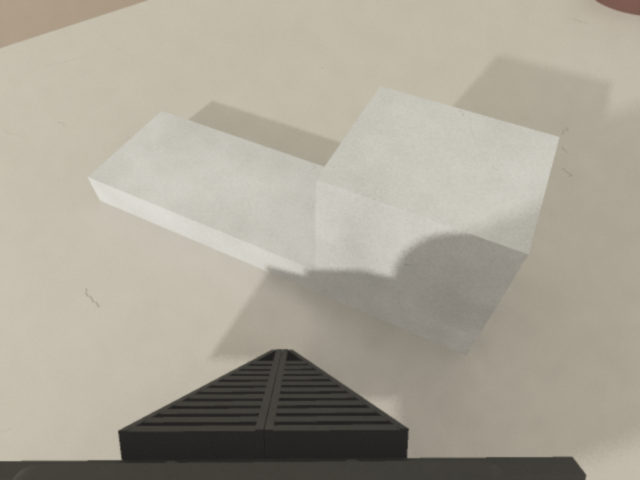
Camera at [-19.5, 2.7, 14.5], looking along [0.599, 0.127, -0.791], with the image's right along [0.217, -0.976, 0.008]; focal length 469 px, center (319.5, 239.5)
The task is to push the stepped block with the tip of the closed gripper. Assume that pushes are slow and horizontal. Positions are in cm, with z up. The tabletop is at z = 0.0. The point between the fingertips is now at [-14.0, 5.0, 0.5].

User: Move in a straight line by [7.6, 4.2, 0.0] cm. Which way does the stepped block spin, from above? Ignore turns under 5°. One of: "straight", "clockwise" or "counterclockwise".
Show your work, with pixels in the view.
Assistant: The push goes from [282, 366] to [233, 176].
In the view, it goes mostly up.
The center of mass is at [356, 211]. Projected to the push's height, it's at [353, 241].
The push's line passes left of the center of mass.
Pushing up, left of the center of mass, turns it clockwise.
Answer: clockwise

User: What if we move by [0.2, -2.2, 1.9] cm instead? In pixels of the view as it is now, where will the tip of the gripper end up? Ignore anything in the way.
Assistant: [356, 347]
